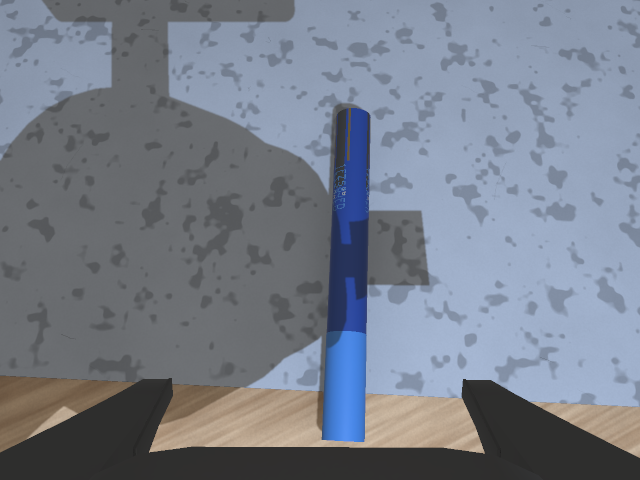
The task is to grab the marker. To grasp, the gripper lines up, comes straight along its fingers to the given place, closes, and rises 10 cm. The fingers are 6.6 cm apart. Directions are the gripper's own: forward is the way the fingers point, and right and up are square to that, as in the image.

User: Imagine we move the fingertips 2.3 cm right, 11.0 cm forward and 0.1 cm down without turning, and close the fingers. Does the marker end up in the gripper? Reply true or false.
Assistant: true

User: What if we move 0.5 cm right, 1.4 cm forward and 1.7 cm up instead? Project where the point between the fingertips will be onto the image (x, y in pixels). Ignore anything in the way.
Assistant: (336, 296)

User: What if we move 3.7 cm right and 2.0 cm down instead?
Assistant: (472, 462)
